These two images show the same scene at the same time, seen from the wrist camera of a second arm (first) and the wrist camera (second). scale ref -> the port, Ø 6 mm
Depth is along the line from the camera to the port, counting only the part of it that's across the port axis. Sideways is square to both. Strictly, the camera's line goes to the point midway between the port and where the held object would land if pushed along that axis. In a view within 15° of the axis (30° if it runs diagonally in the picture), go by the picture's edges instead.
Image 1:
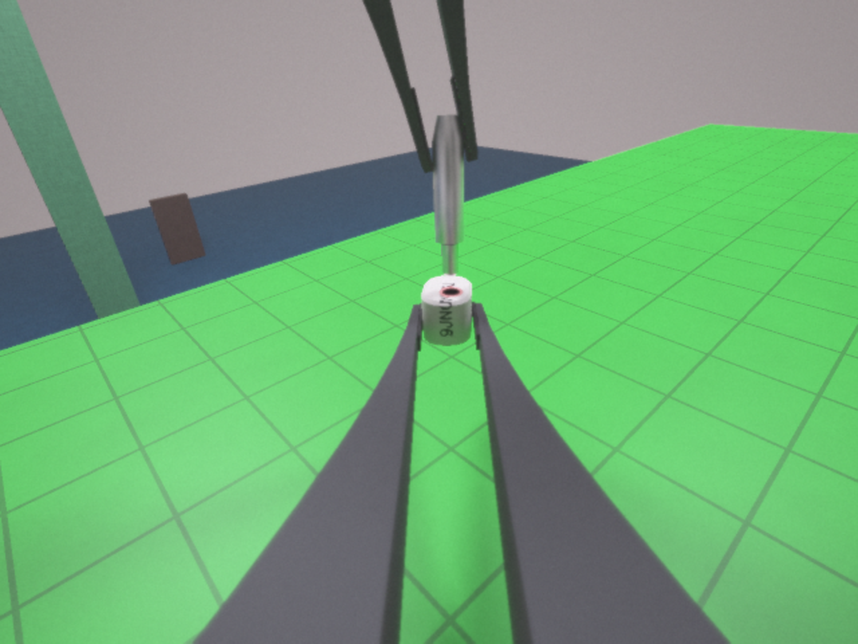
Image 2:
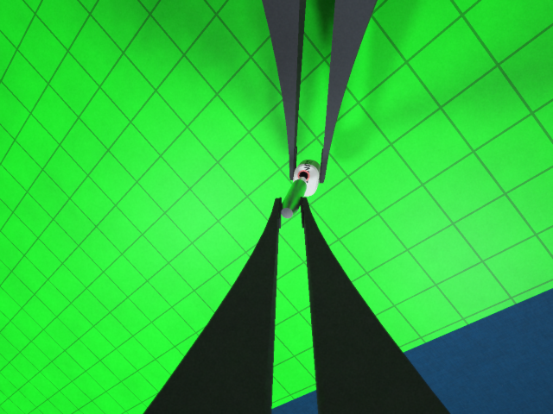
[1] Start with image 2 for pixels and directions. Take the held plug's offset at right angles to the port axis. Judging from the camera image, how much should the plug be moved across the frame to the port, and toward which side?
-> 1 mm toward the left

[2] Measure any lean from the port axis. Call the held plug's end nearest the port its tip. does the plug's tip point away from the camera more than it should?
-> no

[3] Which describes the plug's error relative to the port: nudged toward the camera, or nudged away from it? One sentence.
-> It's nudged away from the camera.

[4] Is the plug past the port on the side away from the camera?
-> Yes
